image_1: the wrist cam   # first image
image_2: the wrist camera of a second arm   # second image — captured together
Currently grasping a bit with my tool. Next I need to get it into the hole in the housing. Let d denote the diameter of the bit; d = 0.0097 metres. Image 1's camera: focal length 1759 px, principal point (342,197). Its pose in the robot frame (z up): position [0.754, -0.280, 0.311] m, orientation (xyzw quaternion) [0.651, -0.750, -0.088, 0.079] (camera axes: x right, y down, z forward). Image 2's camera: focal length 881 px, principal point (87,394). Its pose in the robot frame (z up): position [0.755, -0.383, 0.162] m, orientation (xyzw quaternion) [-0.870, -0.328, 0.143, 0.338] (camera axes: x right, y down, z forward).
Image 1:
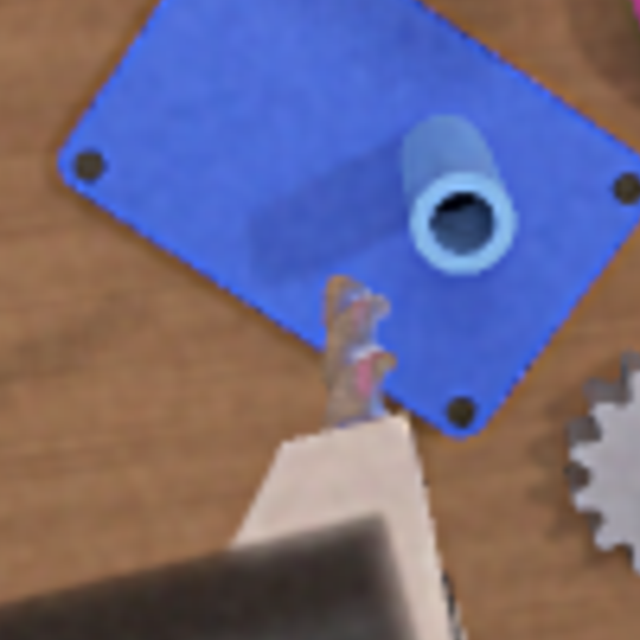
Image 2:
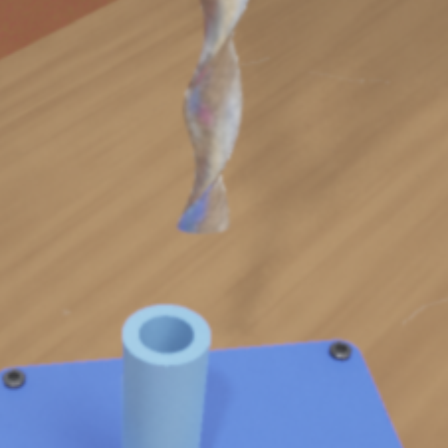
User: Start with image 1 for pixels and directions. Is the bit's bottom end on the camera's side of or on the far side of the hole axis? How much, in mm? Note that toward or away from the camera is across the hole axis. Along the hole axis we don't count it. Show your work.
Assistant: Image 1: leading end at (355,296), hole at (462,223)
Image 2: leading end at (202,226), hole at (166,334)
Let g be the gap along the axis, d the offset away from image 1's camera, and s the offset to the right in image 1
s ≈ -17.4 mm
In image 1 it looks 6.0 mm out along the axis: 0.26 g + 0.96 d + 0.12 s = 6.0
In image 2 it looks 19.8 mm out along the axis: 0.73 g + 0.39 d - 0.56 s = 19.8
Solving: g = 10.8 mm, d = 5.5 mm
So: 5.5 mm to the far side
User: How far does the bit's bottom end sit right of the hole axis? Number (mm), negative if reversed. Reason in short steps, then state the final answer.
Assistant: Leading end at (355,296), hole at (462,223)
Gap along the axis ≈ 10.9 mm
Pushed straight in, it lands at (354,275)
Its miss has a component of 115.4 px left
Scale that way ≈ 6.63 px/mm
Offset = 115.4 / 6.63 = 17.4 mm
So: -17.4
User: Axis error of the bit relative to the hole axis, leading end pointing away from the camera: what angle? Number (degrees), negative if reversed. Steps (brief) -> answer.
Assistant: If it were straight, the bit would be seen about 17° from end-on
It's seen about 17° from end-on
Its tail end leans 17 - 17 = 0°
So: 0
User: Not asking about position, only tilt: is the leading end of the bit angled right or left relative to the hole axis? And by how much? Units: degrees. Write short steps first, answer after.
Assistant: Leading end at (355,296)
50 mm back along its center line: (363,419)
If it were straight, that would be at (360,419)
The difference has a component of 3.5 px right
At about 8.48 px/mm, that's 3.5 / 8.48 = 0.4 mm
Its tail end leans asin(0.4 / 50) = 0° that way
So: 0°
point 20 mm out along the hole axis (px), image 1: (473,259)
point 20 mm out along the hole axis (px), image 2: (171,243)
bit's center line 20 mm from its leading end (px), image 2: (210,127)
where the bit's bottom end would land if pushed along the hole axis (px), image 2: (199,273)
